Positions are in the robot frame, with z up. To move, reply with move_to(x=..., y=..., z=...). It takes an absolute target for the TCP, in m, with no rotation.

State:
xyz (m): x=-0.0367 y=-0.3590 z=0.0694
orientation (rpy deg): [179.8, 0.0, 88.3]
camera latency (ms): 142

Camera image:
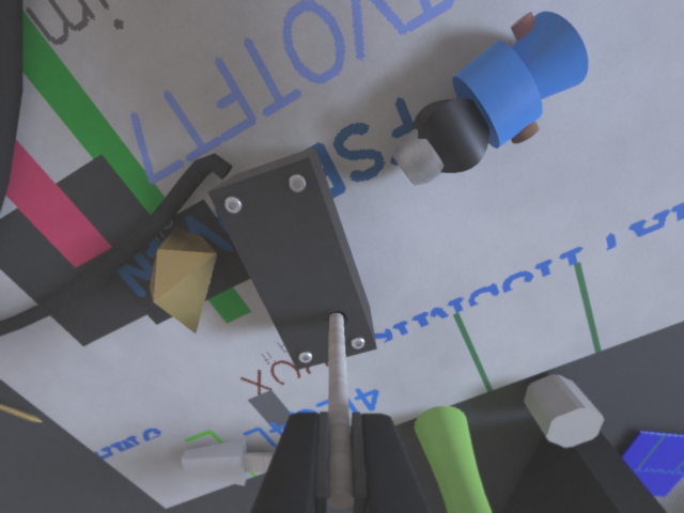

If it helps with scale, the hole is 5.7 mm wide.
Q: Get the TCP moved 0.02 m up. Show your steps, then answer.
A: Now at x=-0.0367 y=-0.3590 z=0.0694
Move by x=0.0000 y=0.0000 z=0.0200
x: -0.0367 + 0.0000 = -0.0367
y: -0.3590 + 0.0000 = -0.3590
z: 0.0694 + 0.0200 = 0.0894
So: move_to(x=-0.0367, y=-0.3590, z=0.0894)

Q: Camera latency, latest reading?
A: 142 ms
